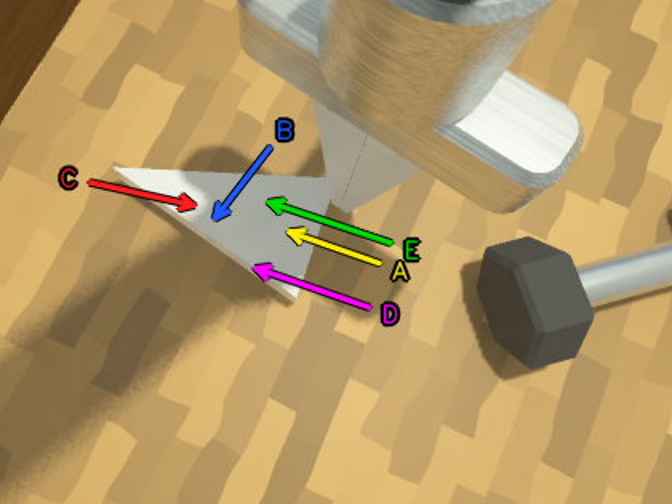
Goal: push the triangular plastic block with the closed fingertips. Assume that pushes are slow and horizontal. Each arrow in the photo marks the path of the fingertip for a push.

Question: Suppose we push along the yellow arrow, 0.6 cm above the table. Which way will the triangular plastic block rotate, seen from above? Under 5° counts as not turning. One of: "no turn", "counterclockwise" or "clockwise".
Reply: no turn
